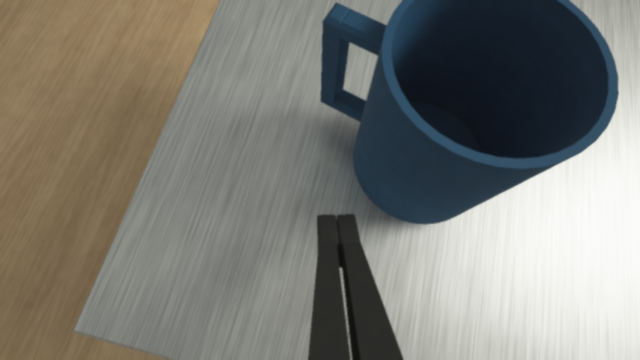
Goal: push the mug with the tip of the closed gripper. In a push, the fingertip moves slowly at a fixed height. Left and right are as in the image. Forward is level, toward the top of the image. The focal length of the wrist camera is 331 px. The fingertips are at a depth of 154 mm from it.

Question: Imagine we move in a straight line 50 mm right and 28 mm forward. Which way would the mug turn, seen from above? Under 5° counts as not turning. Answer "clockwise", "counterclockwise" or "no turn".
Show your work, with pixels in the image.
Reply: The push goes from [335, 226] to [436, 169].
In the image, it goes mostly right.
The center of mass is at [431, 124]. Projected to the push's height, it's at [434, 121].
The push's line passes below the center of mass.
Pushing right, below the center of mass, turns it counterclockwise.
Answer: counterclockwise
